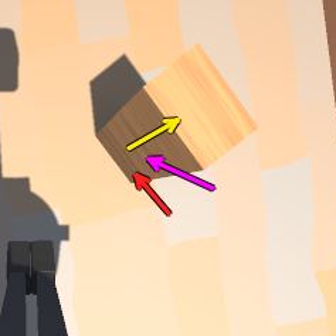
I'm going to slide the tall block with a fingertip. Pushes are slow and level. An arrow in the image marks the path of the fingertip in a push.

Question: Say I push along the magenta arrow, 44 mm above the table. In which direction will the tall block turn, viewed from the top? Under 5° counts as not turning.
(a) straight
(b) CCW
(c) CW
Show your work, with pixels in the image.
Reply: The push goes from (212, 188) to (149, 159).
In the image, it goes mostly left.
The center of mass is at (155, 132). Projected to the push's height, it's at (150, 135).
The push's line passes below the center of mass.
Pushing left, below the center of mass, turns it clockwise.
Answer: c
